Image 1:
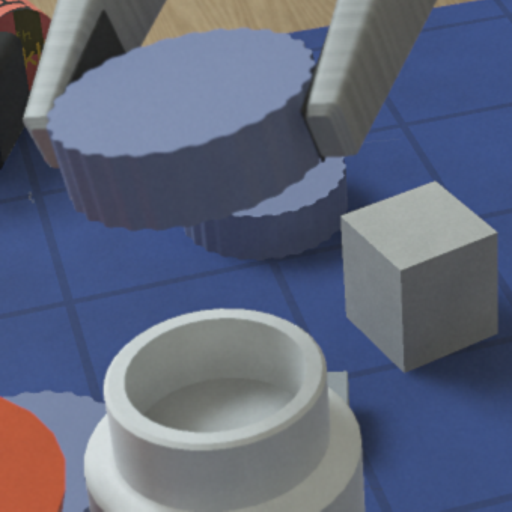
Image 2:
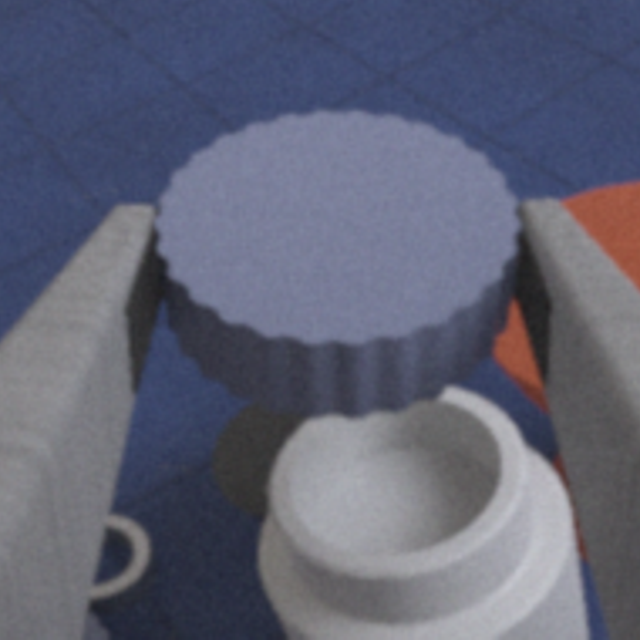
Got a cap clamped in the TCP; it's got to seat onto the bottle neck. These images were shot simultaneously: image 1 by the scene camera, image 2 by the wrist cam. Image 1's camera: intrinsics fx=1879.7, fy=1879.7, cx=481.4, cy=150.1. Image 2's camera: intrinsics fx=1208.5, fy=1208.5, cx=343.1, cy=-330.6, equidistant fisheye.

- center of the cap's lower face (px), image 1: [201, 159]
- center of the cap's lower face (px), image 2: [338, 291]

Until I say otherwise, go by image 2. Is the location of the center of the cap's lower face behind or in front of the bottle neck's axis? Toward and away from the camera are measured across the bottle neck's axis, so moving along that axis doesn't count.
in front

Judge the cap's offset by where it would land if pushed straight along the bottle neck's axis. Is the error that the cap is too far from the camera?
No
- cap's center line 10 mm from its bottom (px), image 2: [337, 241]
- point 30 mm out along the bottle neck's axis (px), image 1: [202, 250]
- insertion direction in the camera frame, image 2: [0.19, 0.95, 0.24]

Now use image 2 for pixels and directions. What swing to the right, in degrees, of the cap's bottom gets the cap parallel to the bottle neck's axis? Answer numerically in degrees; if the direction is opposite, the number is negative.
10

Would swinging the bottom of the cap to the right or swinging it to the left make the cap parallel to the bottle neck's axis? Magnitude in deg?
10 degrees right
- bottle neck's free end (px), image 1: [215, 373]
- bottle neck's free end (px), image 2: [395, 472]
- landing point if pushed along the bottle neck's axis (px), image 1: [221, 364]
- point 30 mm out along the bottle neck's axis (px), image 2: [363, 361]

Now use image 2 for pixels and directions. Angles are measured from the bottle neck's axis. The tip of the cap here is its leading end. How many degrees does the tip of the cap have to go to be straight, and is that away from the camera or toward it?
3°, toward the camera

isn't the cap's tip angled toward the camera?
no
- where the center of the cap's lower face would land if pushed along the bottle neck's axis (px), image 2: [394, 484]

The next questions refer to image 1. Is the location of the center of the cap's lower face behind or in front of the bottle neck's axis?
behind

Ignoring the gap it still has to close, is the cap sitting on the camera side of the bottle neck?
No
